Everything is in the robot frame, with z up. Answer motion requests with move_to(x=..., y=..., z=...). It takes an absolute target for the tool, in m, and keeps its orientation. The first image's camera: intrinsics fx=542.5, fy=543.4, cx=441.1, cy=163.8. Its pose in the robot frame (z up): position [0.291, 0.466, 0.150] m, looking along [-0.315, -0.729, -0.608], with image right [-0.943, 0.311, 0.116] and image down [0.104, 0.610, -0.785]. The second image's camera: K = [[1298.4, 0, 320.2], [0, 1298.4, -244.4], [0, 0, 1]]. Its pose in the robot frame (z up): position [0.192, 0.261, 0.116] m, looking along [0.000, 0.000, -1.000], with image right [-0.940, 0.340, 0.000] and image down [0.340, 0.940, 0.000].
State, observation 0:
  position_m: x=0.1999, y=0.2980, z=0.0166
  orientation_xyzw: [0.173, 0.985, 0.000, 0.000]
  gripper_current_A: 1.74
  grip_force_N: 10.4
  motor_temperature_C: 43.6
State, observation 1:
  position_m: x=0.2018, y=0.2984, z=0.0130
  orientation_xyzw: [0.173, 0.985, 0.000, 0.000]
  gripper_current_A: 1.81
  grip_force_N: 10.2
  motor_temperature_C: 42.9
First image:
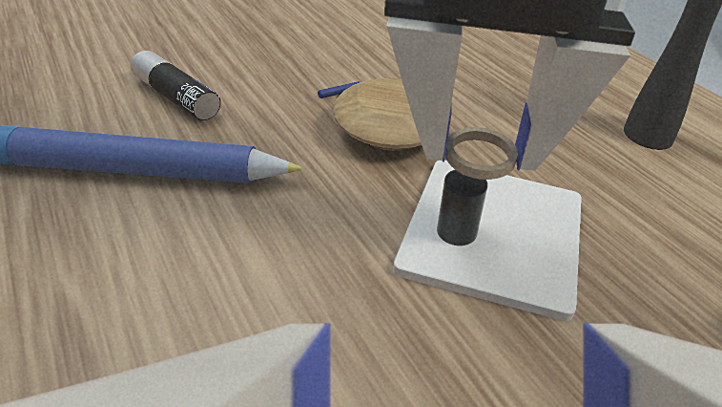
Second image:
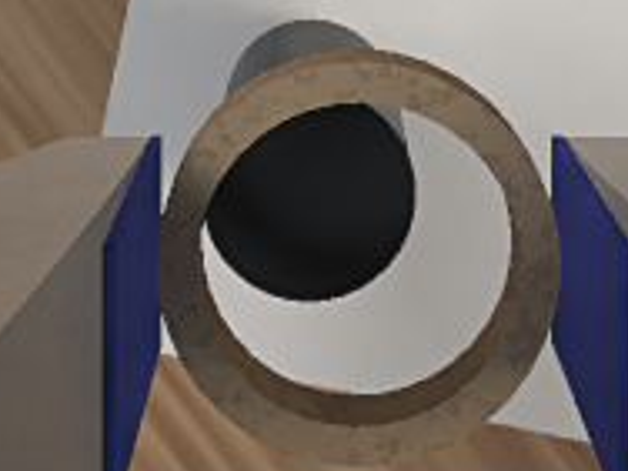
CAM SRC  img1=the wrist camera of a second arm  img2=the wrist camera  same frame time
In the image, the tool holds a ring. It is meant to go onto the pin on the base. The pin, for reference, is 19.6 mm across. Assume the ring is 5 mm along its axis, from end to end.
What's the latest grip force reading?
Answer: 10.2 N
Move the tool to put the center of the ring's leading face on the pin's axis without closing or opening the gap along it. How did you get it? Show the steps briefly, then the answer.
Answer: Now at x=0.2018, y=0.2984, z=0.0130
Move by x=0.0041, y=-0.0004, z=0.0000
x: 0.2018 + 0.0041 = 0.2059
y: 0.2984 - 0.0004 = 0.2980
z: 0.0130 + 0.0000 = 0.0130
Answer: move_to(x=0.2059, y=0.2980, z=0.0130)
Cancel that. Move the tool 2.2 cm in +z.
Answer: move_to(x=0.2018, y=0.2984, z=0.0350)
